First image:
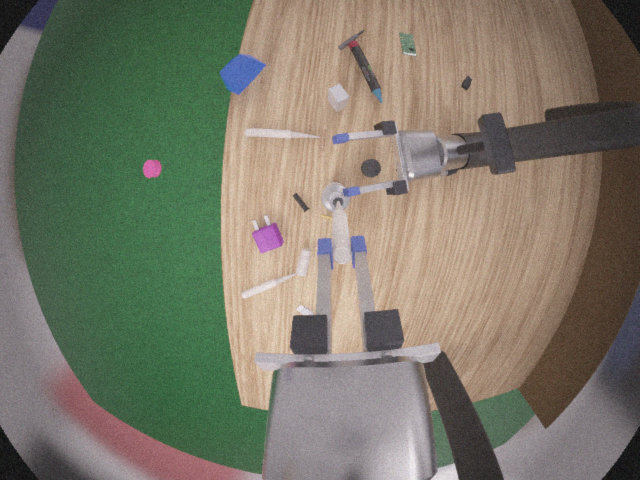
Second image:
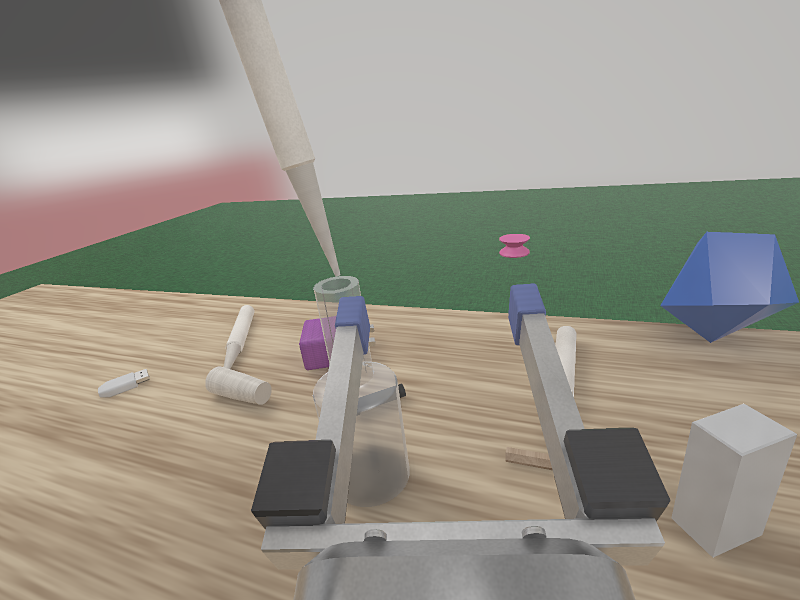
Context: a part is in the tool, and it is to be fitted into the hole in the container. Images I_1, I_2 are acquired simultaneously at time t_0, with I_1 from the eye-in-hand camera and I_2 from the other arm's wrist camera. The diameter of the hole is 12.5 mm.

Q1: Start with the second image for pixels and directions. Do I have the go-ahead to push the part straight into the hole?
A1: No. Tilt the part's tail end 9° right and 6° toward the camera, pivoting on its tip. Shift the part 1 mm left. Then slide it straight in.
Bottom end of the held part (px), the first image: [338, 201]
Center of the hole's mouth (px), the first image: [338, 202]
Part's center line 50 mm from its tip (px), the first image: [339, 217]
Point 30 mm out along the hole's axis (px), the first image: [339, 206]
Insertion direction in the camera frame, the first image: [0.02, -0.28, 0.96]
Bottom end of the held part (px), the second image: [337, 275]
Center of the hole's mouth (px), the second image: [336, 284]
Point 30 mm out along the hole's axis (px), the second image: [322, 213]
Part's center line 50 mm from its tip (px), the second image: [294, 152]
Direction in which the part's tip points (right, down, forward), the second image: [0.28, 0.91, 0.32]
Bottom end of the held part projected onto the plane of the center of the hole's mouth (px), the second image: [339, 284]
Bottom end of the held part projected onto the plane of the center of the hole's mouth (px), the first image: [338, 201]
